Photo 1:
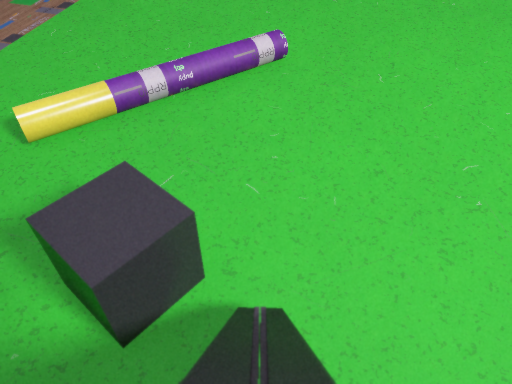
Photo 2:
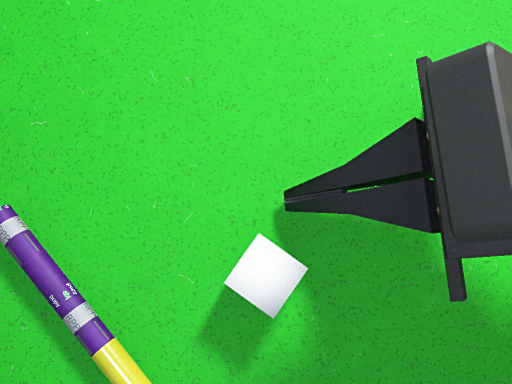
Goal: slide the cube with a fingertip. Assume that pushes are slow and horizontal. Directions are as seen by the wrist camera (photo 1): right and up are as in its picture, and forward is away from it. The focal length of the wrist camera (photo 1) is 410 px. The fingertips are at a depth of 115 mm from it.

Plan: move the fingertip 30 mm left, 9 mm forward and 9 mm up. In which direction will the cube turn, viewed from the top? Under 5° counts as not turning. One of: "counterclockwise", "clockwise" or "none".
none

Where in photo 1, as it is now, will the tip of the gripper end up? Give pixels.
(160, 280)

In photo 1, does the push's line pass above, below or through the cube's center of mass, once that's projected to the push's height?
Through it

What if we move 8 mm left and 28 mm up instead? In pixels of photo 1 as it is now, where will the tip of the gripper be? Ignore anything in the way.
(229, 219)
